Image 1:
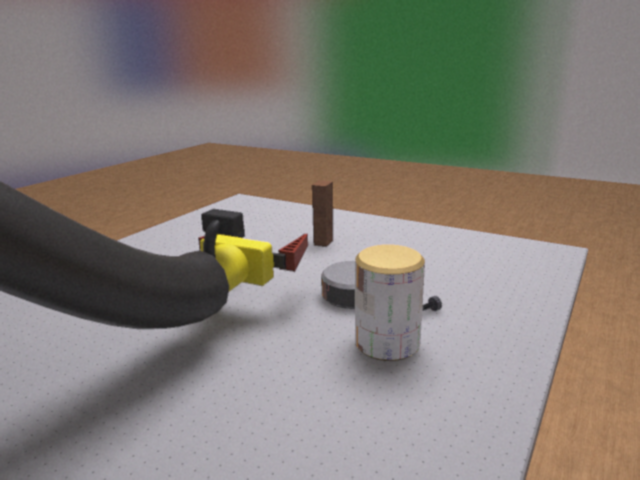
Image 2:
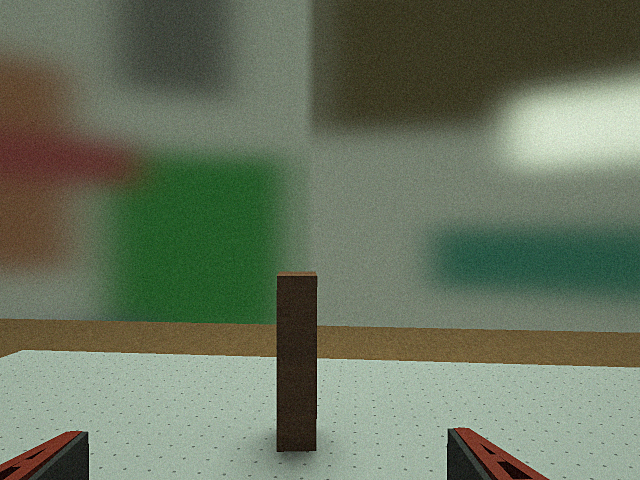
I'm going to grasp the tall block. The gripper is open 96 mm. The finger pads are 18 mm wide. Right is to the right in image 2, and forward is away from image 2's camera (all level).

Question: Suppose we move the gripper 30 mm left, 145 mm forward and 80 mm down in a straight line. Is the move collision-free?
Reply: No
